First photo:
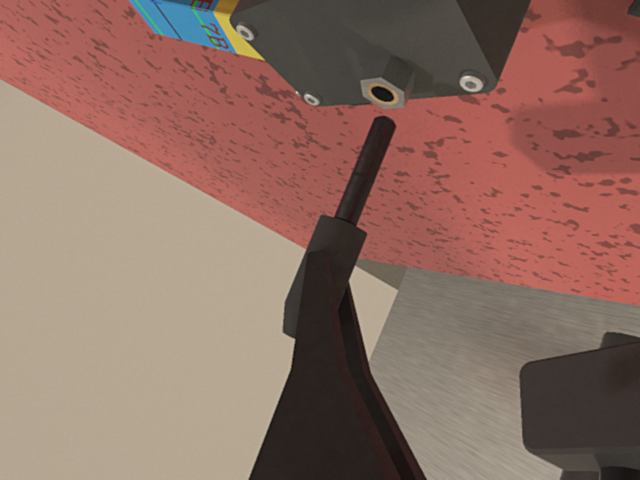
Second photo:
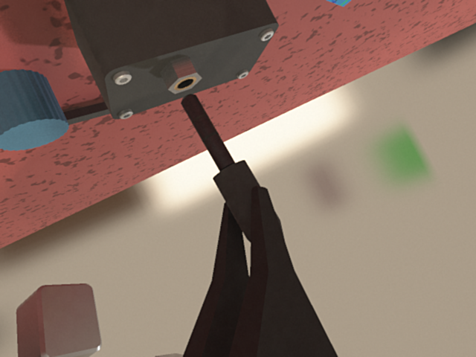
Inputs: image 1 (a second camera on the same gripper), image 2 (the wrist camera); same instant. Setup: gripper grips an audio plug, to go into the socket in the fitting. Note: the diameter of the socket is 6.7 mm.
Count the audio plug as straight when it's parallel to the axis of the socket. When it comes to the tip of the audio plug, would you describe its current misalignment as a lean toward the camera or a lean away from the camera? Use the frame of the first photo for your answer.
Toward
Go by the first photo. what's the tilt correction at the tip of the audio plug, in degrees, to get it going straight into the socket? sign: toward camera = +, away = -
-5°
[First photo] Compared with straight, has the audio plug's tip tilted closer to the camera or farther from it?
Closer to the camera.
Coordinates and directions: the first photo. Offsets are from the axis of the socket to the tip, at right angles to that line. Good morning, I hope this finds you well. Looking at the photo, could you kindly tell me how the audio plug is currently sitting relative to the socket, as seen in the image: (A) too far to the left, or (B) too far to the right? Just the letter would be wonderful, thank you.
B
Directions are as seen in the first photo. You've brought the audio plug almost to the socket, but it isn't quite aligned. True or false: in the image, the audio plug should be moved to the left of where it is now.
True
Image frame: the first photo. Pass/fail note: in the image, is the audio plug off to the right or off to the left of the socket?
Off to the right
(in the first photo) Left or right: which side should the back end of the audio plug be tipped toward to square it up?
Left
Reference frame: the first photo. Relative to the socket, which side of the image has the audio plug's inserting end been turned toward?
Left
